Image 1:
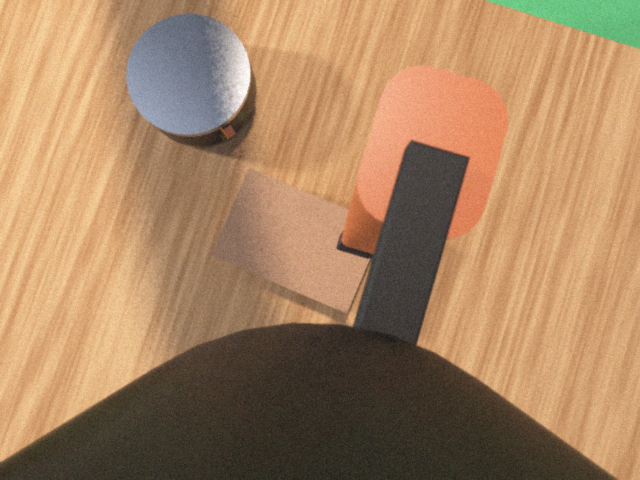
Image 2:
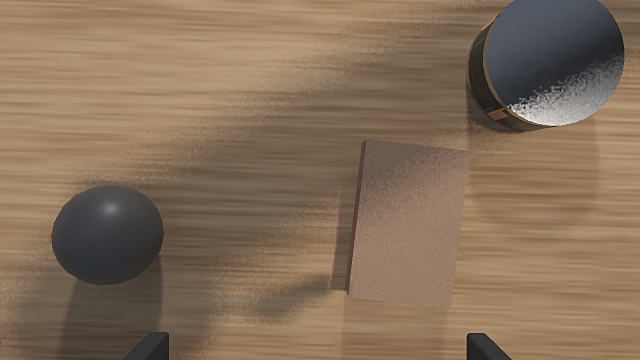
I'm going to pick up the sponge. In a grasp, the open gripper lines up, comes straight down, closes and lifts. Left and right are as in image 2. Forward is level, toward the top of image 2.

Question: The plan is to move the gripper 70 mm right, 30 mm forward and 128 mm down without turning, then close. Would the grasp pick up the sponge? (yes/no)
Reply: yes

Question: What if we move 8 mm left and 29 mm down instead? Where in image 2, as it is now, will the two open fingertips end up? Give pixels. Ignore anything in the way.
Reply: [176, 322] and [424, 323]

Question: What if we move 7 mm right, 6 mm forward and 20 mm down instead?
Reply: [205, 314] and [466, 315]
